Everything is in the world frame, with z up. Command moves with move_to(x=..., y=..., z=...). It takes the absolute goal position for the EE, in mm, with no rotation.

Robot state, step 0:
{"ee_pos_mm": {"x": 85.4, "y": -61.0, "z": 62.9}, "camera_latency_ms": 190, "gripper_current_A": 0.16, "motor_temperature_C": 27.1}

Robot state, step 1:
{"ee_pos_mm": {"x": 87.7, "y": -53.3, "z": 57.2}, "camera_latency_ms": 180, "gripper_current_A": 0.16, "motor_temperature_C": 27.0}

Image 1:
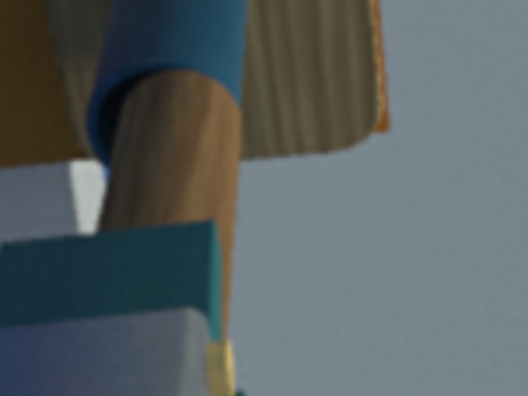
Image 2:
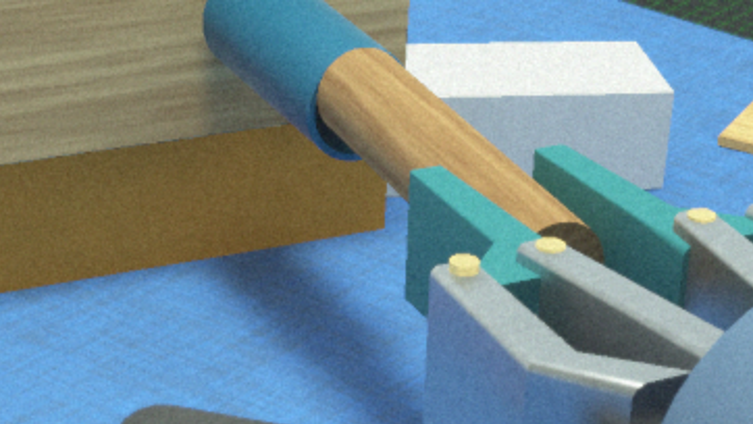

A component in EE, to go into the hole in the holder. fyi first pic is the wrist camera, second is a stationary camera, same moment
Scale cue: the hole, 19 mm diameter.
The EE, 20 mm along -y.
move_to(x=87.7, y=-73.3, z=57.2)
